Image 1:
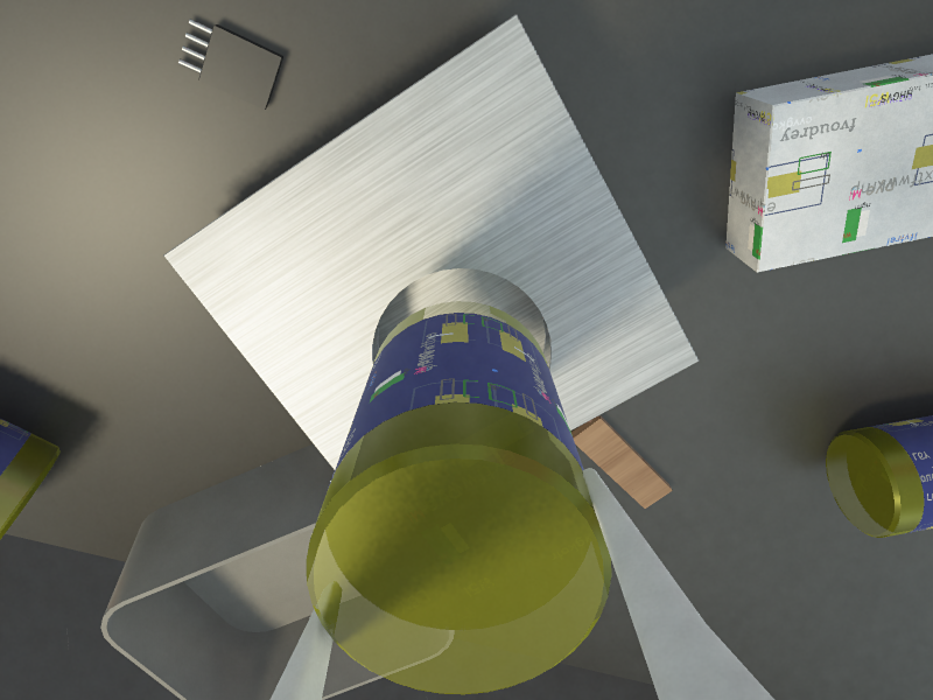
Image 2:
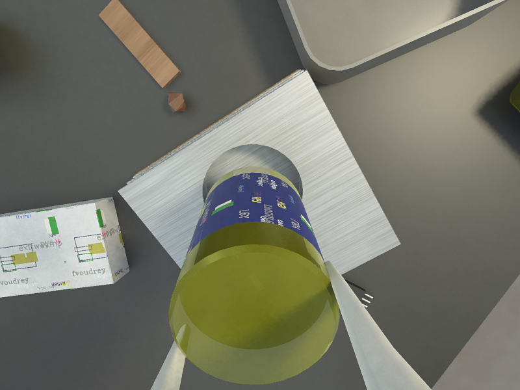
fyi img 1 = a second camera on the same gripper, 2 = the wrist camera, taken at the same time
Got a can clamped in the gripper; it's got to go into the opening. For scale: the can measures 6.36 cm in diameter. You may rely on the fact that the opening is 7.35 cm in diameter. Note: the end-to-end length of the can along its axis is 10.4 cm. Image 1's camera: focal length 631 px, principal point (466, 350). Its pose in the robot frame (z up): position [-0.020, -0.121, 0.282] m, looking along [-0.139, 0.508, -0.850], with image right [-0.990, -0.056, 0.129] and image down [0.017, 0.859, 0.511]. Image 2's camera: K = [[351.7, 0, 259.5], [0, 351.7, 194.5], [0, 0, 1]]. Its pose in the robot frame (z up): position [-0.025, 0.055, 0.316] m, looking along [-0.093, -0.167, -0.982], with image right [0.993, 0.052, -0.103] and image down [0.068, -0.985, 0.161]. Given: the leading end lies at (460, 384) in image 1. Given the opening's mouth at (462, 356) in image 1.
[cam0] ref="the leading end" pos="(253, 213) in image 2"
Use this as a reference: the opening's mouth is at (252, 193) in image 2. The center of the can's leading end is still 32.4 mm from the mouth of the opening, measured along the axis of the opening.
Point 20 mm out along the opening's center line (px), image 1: (462, 375)
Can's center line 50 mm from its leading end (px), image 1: (460, 454)
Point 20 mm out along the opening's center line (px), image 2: (252, 203)
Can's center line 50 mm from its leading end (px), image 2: (253, 251)
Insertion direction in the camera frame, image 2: [-0.01, -0.34, 0.94]
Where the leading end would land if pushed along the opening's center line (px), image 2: (253, 195)
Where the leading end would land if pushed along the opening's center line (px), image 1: (460, 353)
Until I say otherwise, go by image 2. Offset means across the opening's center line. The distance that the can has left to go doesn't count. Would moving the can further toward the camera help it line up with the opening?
Yes
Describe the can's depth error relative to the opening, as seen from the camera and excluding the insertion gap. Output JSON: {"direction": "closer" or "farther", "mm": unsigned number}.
{"direction": "farther", "mm": 1}
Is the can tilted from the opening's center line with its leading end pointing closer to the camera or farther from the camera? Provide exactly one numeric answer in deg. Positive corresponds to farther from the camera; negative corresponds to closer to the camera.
0
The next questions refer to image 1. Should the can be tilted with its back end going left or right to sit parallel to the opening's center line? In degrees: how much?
0 degrees
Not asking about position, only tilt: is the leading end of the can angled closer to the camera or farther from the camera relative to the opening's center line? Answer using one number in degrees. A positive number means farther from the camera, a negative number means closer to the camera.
0
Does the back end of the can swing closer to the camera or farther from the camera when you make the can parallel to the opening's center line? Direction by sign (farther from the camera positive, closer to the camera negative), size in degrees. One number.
0
